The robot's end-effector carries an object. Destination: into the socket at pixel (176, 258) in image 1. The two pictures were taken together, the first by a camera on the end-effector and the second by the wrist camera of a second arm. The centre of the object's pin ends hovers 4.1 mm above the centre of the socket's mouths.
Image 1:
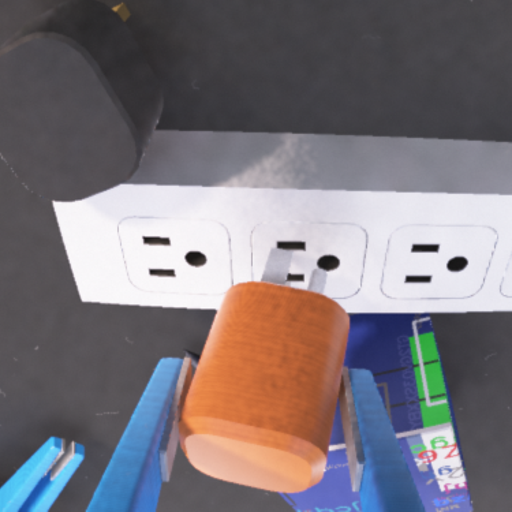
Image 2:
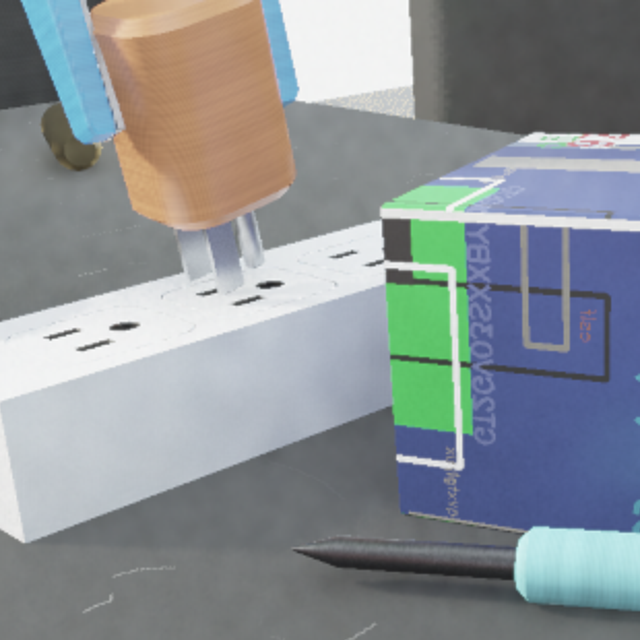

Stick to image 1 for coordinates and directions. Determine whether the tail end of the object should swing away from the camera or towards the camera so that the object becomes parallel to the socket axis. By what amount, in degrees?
towards, 5°
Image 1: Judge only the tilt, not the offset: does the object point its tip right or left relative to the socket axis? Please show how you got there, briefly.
Tip at x=299, y=269
50 mm back along its center line: x=258, y=424
If it were straight, that would be at x=298, y=422
The difference has a component of 38.1 px left
At about 4.43 px/mm, that's 38.1 / 4.43 = 8.6 mm
Its tail end leans asin(8.6 / 50) = 10° that way, so its tip points right
Final answer: right
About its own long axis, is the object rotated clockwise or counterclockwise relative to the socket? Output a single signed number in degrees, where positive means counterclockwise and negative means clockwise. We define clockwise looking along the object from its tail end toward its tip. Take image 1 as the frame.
-3
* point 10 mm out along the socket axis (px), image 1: x=170, y=282
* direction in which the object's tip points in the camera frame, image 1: [0.16, -0.61, 0.78]
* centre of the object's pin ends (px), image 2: x=234, y=274
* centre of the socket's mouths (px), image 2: x=100, y=333
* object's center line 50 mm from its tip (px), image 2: x=180, y=50
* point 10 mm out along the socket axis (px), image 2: x=93, y=286
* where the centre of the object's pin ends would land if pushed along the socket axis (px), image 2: x=236, y=292
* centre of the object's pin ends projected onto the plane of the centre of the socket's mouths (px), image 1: x=299, y=259
